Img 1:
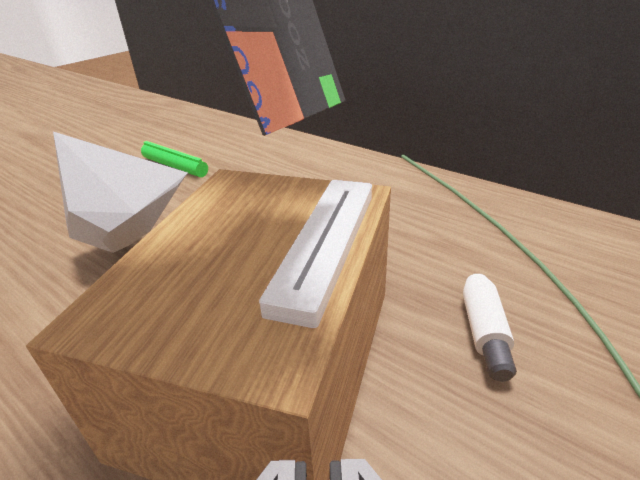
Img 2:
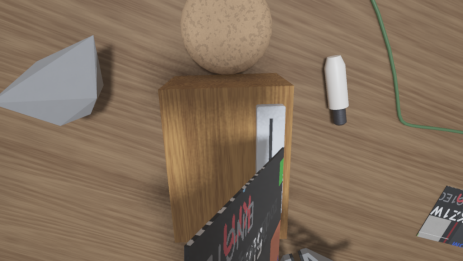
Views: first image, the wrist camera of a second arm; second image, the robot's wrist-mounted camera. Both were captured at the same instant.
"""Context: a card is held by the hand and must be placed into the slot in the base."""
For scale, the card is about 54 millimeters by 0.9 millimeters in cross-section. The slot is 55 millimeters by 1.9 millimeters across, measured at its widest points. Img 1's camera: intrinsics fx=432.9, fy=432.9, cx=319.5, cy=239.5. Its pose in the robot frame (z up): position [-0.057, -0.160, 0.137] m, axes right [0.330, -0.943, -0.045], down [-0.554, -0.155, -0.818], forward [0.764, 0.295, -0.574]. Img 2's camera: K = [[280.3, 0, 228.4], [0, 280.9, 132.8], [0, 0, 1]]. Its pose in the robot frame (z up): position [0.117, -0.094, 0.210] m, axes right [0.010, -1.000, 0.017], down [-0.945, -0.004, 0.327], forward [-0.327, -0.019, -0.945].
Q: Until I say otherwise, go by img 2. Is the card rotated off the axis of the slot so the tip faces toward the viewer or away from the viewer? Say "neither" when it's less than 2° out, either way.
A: away
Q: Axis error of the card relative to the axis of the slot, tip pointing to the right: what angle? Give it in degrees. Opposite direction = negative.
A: 17
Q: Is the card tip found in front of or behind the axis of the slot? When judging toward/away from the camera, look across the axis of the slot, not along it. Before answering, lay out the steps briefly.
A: Img 2: tip at [280, 205], slot at [270, 164]
Img 1: tip at [312, 114], slot at [325, 231]
Let g be the gap along the axis, d the offset away from img 2's camera, and s the offset to the right in img 2
s ≈ -1.9 mm
In img 2 it looks 18.9 mm out along the axis: 0.45 g + 0.89 d + 0.01 s = 18.9
In img 1 it looks 29.9 mm out along the axis: 0.83 g - 0.56 d = 29.9
Solving: g = 37.6 mm, d = 2.3 mm
Final answer: behind
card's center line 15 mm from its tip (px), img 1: [291, 55]
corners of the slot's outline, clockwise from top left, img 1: [344, 190], [349, 190], [299, 288], [292, 287]
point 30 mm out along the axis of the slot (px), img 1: [321, 139]
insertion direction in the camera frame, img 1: [0.04, 0.82, 0.57]
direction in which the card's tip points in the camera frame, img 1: [0.34, 0.90, 0.28]
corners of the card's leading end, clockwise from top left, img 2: [282, 150], [284, 150], [278, 256], [276, 256]
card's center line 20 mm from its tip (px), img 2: [270, 224]
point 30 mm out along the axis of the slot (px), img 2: [280, 191]
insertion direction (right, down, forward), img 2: [-0.02, -0.33, 0.94]
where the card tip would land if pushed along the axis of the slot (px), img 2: [268, 168]
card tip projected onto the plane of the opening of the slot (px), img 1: [319, 235]
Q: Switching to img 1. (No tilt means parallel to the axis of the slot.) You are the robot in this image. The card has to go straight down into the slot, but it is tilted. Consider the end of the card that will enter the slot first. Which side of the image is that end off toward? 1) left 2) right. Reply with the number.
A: 2
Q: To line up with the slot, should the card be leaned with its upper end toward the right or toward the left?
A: Its upper end should be leaned toward the right.
